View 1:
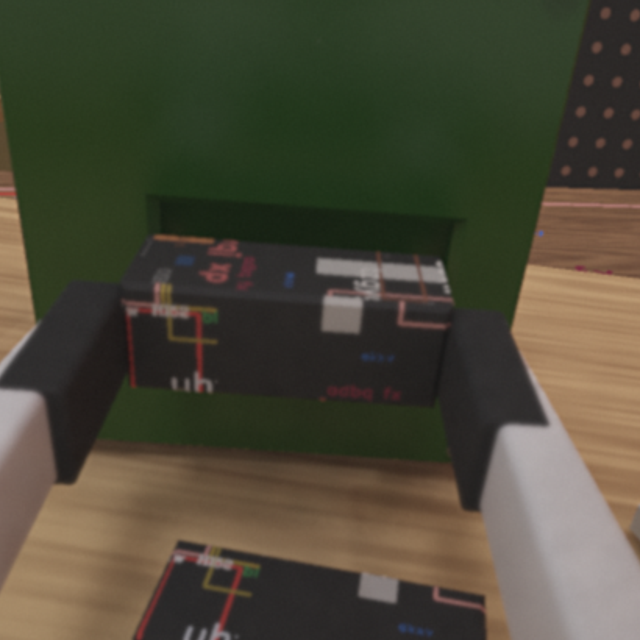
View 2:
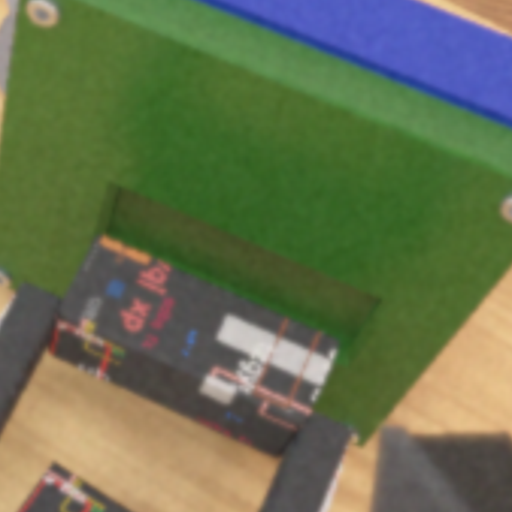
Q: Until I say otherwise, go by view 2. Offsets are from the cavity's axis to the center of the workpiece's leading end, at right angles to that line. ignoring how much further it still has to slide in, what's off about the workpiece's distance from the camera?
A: it's too close
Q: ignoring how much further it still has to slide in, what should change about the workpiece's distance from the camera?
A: make it farther
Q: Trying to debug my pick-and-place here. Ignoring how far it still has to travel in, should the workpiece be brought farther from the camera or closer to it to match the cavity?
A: Farther
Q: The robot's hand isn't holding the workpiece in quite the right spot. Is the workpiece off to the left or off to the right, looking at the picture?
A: It's off to the left.
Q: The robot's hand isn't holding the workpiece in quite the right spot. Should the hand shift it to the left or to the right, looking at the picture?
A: It should shift it to the right.
